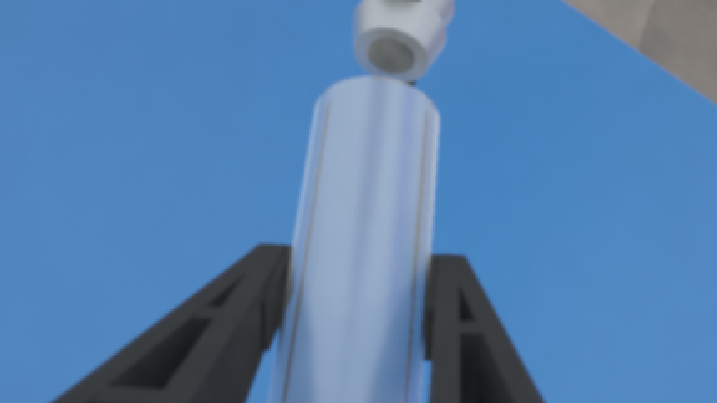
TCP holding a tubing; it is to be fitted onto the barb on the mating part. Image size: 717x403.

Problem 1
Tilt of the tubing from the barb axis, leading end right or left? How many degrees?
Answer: left, 8°
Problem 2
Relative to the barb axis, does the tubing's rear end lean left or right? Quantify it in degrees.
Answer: right, 8°
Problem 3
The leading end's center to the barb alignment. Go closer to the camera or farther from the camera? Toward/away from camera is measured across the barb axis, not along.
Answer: closer
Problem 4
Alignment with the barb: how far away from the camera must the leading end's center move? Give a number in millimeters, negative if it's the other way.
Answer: -4.2
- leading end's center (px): (376, 117)
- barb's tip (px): (391, 56)
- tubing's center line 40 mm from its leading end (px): (347, 379)
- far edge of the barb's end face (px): (383, 80)
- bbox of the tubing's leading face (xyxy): [314, 74, 438, 156]
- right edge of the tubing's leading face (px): (437, 129)
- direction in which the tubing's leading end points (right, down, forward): [0.05, -0.81, 0.58]
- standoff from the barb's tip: 7.9 mm
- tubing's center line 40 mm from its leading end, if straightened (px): (300, 372)
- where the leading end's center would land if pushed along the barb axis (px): (389, 77)
